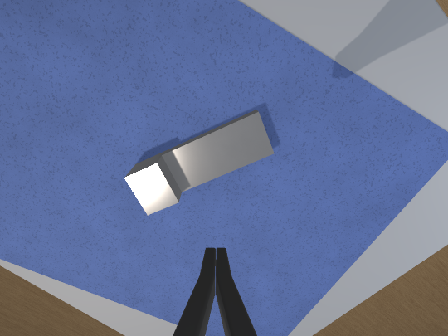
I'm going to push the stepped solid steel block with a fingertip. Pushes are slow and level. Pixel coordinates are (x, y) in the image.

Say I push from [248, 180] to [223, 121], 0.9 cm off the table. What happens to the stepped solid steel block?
It slides, and turns counterclockwise by about 35° (seen from above).

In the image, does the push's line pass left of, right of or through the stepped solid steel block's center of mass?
Right of it

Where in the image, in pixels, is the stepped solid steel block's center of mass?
[188, 166]

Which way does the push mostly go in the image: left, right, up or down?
up
